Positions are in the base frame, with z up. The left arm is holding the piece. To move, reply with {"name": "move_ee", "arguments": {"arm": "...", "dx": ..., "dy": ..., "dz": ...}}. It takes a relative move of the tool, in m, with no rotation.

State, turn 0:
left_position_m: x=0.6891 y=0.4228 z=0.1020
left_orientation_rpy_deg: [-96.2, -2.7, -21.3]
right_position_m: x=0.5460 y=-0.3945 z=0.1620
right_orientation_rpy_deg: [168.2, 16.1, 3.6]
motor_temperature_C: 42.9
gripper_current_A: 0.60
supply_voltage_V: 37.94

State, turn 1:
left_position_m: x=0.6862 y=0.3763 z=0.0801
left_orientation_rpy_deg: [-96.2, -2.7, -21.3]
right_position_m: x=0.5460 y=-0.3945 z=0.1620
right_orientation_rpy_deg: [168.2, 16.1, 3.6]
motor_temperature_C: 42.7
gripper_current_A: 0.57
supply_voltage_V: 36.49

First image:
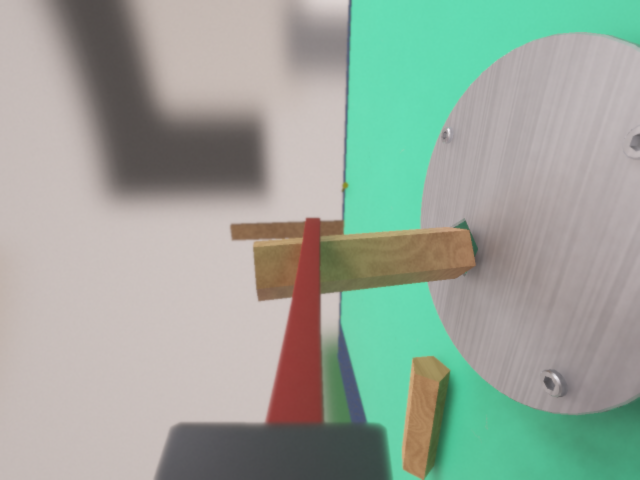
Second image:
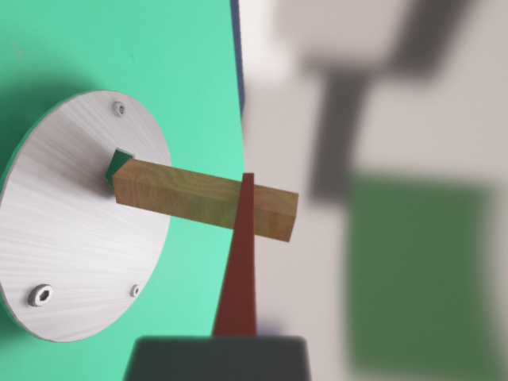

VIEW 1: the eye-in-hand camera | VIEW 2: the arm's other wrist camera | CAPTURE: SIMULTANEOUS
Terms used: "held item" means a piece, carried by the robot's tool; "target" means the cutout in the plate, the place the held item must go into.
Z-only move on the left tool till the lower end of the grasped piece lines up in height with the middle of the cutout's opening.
{"name": "move_ee", "arguments": {"arm": "left", "dx": 0.0000, "dy": 0.0000, "dz": -0.0039}}
